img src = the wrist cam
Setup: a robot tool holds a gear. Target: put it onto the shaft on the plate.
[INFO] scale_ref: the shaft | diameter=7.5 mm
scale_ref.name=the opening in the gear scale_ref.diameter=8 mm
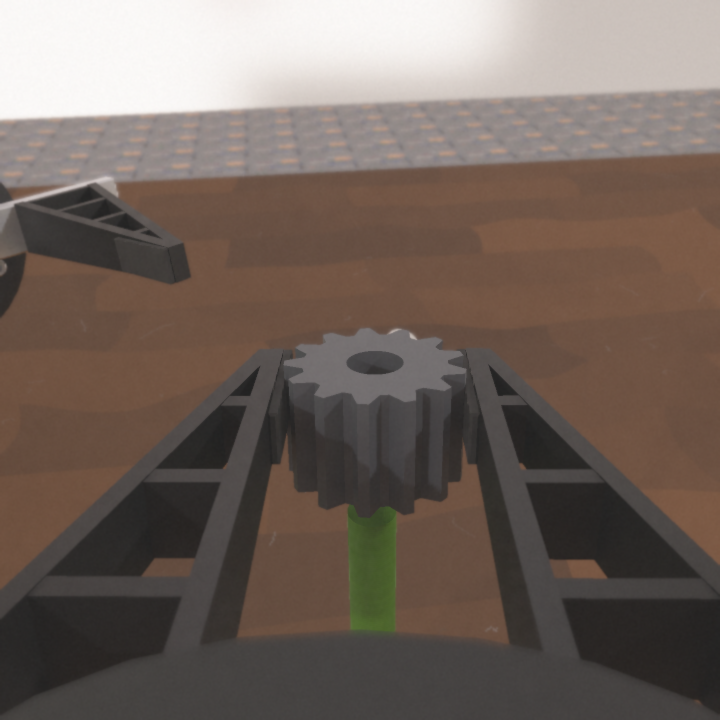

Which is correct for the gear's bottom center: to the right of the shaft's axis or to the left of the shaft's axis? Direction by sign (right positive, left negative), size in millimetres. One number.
0.6
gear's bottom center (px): (375, 467)
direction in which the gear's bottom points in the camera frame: [0.01, 0.91, 0.41]
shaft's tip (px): (371, 510)

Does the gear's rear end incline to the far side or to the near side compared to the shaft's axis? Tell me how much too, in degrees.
5 degrees to the far side

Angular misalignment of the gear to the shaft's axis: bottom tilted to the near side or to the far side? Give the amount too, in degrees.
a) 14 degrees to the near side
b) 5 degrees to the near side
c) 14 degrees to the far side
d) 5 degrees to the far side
b
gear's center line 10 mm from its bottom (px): (375, 407)
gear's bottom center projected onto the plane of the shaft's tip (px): (375, 509)
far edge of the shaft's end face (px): (371, 495)
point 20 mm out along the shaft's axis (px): (370, 399)
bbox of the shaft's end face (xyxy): [347, 495, 396, 526]
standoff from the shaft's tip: 7.9 mm
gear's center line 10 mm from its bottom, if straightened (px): (375, 410)

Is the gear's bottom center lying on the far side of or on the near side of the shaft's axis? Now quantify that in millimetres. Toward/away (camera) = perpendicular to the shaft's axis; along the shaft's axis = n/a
0.2 mm to the far side
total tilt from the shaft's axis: 5 degrees
